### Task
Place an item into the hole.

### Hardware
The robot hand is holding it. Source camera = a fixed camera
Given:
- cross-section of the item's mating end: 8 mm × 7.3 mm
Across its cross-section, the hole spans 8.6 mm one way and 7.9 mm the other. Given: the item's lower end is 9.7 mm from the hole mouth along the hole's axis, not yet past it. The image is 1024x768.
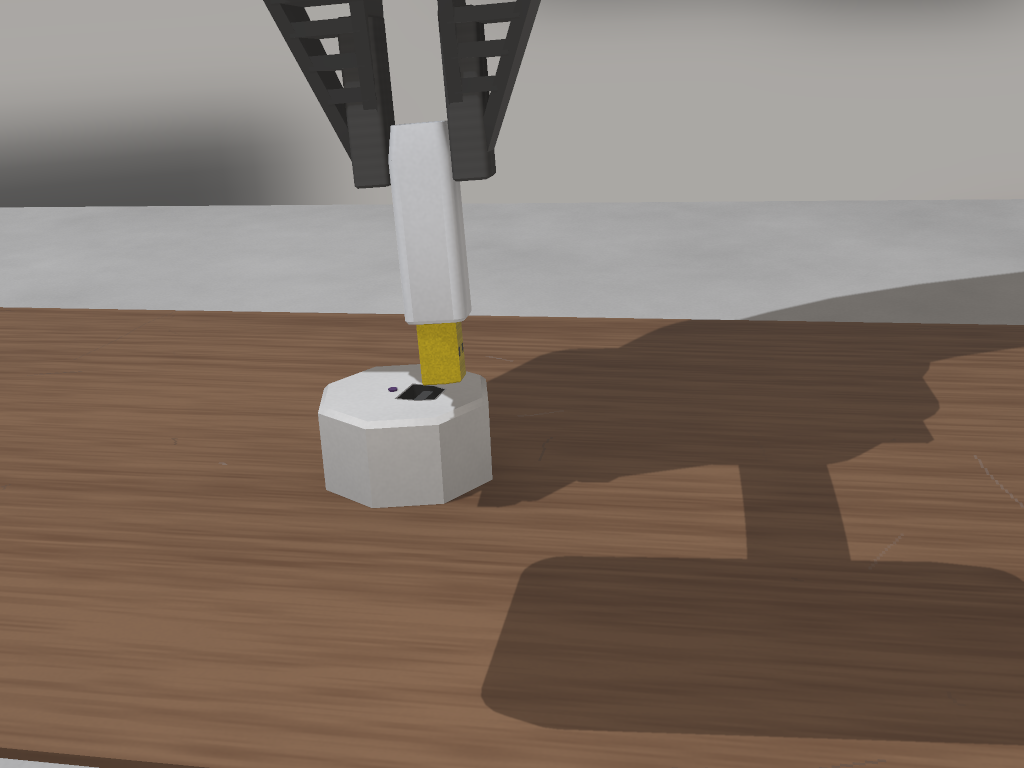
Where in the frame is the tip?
(445, 379)
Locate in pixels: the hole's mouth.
(422, 392)
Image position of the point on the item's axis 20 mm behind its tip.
(435, 276)
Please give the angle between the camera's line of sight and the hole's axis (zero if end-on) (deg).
70
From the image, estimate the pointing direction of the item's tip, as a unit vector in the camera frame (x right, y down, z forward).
[0.08, 0.97, 0.25]
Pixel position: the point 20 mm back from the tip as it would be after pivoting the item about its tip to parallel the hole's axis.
(438, 279)
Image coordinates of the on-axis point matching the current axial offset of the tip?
(419, 349)
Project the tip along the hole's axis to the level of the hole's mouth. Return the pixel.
(448, 426)
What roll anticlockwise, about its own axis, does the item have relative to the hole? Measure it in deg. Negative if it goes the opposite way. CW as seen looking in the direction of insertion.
12
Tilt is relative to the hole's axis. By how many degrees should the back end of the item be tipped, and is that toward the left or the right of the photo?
2°, toward the right.
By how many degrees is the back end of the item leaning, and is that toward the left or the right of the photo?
2°, toward the left.
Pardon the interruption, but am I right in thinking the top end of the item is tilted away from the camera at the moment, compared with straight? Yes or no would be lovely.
Yes
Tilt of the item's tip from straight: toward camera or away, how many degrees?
Toward, 7°
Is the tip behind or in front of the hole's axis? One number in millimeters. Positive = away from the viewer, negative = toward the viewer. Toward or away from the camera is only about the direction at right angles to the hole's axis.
-19.5
